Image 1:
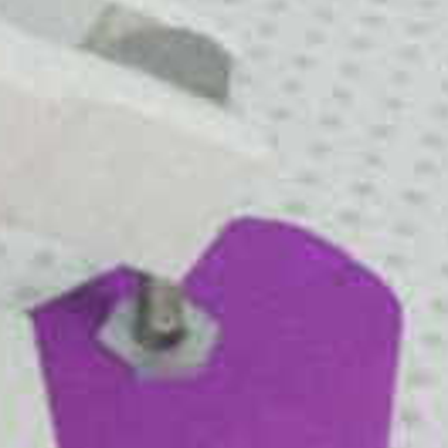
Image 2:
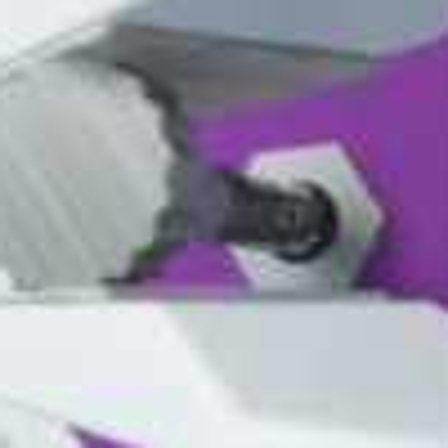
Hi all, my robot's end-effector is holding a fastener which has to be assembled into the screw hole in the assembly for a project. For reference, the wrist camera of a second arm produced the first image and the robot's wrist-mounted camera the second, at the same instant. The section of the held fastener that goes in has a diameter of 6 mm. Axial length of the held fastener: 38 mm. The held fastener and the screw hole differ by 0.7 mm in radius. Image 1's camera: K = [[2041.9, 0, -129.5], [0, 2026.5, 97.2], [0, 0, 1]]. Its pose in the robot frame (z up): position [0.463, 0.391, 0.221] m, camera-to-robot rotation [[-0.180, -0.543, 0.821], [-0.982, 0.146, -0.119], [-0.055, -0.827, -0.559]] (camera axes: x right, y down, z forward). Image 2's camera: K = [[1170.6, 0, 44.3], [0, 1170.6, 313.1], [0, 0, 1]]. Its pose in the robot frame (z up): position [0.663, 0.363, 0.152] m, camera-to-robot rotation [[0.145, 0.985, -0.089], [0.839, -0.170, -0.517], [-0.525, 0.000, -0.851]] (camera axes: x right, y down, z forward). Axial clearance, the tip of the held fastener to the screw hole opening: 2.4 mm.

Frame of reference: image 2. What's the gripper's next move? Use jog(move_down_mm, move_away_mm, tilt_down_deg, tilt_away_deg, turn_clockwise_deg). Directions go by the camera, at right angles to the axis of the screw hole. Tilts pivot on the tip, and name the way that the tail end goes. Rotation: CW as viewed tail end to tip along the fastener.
jog(0.1, 0.1, 0, 0, 0)
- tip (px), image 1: x=158, y=317
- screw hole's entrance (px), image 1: x=158, y=331
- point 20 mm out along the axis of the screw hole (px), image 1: x=162, y=204
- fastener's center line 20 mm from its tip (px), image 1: x=162, y=188
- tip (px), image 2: x=290, y=220
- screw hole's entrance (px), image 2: x=298, y=223
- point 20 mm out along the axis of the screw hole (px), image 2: x=206, y=205
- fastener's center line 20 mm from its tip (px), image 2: x=193, y=201
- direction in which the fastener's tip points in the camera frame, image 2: [0.53, 0.00, 0.85]
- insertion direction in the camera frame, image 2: [0.53, 0.00, 0.85]
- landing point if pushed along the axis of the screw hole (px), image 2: x=300, y=222
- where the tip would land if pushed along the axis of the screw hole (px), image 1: x=157, y=332
